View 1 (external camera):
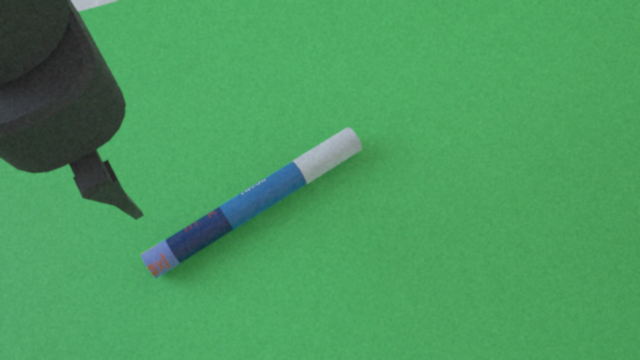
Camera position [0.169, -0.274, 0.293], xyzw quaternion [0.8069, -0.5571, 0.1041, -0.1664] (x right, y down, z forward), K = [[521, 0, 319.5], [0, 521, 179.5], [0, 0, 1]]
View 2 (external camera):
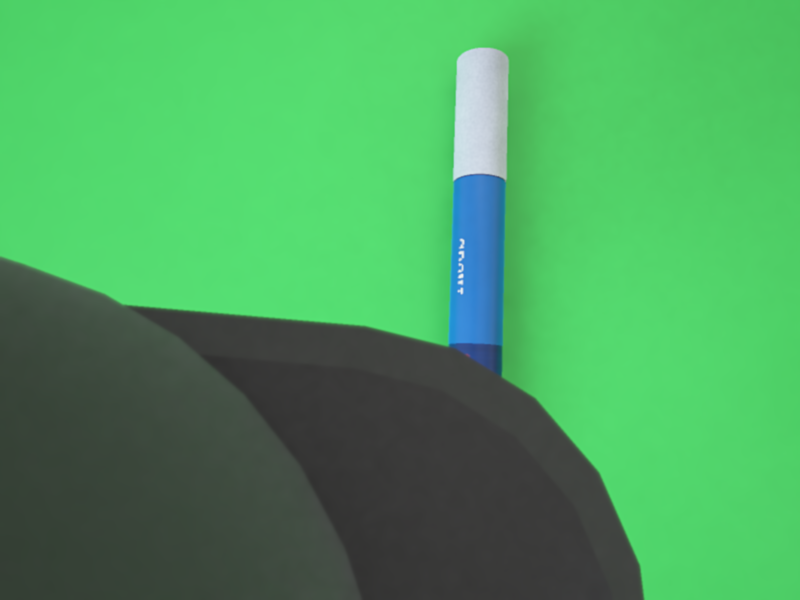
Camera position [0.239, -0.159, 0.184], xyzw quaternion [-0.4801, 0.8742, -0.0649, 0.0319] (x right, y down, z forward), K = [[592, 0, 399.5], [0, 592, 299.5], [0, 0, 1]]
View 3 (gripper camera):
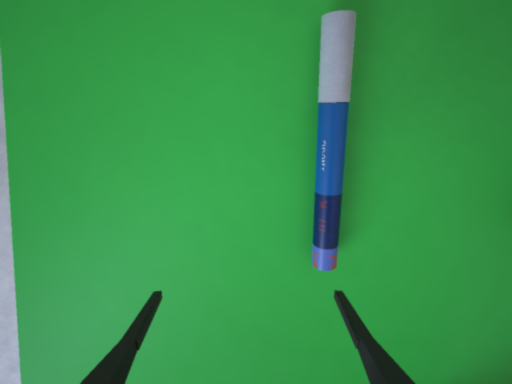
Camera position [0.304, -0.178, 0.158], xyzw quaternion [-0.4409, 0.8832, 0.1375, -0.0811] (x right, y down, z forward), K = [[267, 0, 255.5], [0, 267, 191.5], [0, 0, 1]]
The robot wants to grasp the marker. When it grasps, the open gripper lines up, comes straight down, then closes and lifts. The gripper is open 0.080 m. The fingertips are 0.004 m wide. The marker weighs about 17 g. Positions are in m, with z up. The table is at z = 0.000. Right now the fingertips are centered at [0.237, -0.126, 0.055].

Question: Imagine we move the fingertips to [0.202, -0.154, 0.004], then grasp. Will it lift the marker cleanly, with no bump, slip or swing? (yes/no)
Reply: yes

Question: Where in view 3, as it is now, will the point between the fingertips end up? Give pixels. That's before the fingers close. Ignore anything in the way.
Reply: [314, 256]

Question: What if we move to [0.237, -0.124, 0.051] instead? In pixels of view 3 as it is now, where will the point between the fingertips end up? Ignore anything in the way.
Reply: [245, 290]

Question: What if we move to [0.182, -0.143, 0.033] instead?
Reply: [328, 315]
